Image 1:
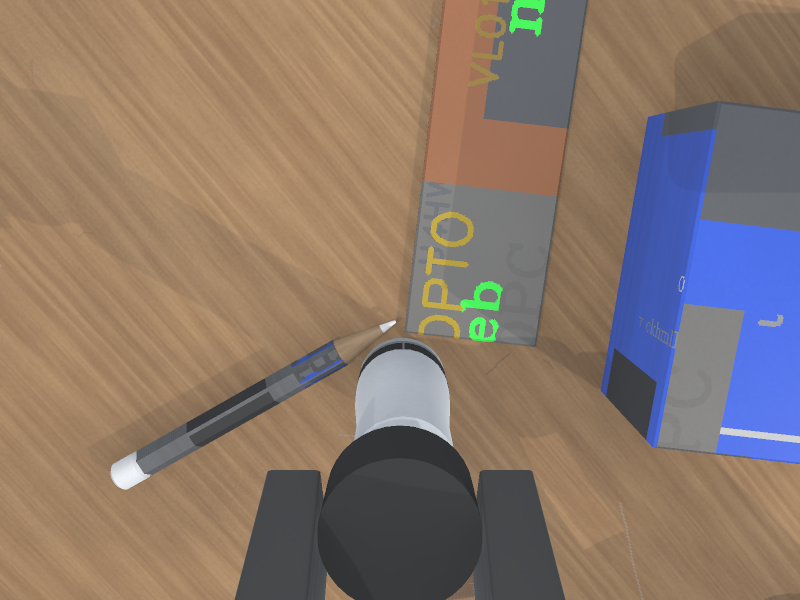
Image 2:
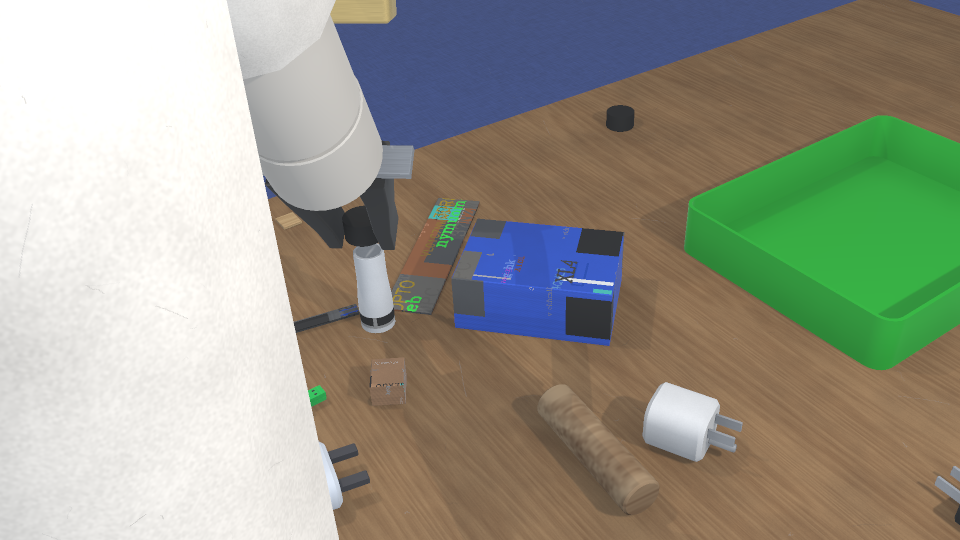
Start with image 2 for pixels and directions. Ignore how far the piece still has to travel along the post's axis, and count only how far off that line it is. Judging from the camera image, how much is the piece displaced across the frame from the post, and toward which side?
0.6 mm toward the left

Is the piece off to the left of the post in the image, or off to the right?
It's off to the left.
